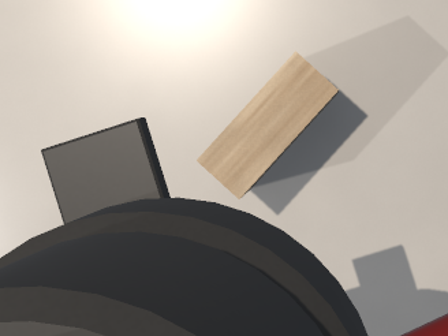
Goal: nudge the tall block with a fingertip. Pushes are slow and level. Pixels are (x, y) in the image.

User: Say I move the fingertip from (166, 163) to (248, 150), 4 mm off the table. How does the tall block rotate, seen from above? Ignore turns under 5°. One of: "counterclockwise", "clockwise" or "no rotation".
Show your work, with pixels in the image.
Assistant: In the image, it goes mostly right.
The center of mass is at (272, 124). Projected to the push's height, it's at (276, 123).
The push's line passes below the center of mass.
Pushing right, below the center of mass, turns it counterclockwise.
Answer: counterclockwise
